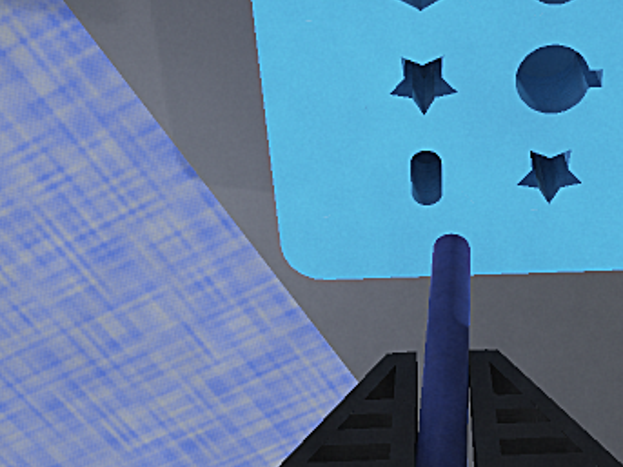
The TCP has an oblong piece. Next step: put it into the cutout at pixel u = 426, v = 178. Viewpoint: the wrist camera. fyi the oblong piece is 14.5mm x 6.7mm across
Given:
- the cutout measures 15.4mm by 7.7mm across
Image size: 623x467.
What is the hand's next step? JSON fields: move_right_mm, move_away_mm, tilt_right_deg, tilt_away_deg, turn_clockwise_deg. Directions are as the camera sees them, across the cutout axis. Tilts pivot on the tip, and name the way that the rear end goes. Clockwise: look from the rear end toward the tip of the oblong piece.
{"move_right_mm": -4.8, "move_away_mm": 15.3, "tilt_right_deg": 3, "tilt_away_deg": 0, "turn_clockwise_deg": 0}
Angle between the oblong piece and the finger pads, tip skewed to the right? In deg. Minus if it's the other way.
3
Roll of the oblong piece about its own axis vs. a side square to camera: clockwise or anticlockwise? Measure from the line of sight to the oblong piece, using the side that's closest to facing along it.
Anticlockwise
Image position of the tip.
(452, 267)
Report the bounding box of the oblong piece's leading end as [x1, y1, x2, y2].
[433, 234, 470, 299]
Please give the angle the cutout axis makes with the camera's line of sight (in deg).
30 degrees
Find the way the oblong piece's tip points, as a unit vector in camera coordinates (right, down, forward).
[0.02, -0.46, 0.89]
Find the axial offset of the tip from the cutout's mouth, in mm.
59.4 mm
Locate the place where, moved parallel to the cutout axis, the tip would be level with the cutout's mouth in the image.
(445, 121)
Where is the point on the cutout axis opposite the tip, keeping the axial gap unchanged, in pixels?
(427, 335)
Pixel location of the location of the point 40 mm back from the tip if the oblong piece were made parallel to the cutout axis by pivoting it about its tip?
(459, 427)
